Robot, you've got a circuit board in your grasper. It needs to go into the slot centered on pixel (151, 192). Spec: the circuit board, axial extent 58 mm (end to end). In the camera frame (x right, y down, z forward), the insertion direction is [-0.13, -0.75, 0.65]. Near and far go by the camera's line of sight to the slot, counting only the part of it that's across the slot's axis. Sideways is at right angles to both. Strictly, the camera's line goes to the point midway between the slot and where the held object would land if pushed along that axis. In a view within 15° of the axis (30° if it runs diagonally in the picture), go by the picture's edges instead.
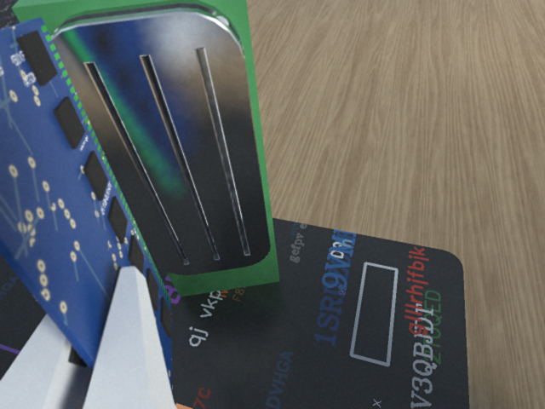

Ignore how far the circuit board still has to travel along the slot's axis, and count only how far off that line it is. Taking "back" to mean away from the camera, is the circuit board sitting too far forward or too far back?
too far forward
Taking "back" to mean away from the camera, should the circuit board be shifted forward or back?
back
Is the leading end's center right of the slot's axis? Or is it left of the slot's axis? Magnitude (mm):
Left, 9.5 mm
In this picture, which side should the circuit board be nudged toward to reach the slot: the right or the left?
It should be nudged toward the right.
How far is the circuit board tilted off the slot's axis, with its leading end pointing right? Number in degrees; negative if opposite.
-1
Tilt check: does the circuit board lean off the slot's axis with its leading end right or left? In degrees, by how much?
Left, 1°
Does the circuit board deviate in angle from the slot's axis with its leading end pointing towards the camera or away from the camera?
Away
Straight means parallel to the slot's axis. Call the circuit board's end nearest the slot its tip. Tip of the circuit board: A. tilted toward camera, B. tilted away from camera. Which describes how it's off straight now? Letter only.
B
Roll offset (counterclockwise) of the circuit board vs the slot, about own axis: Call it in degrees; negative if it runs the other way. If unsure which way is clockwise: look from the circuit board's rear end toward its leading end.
1
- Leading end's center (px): [120, 195]
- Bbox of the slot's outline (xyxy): [89, 71, 187, 261]
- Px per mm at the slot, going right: 2.9
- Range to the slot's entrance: 13.8 cm
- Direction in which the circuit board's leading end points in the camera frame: [-0.25, -0.53, 0.81]
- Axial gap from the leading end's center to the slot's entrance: 14.3 mm
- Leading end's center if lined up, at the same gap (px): [147, 222]
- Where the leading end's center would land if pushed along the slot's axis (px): [126, 164]
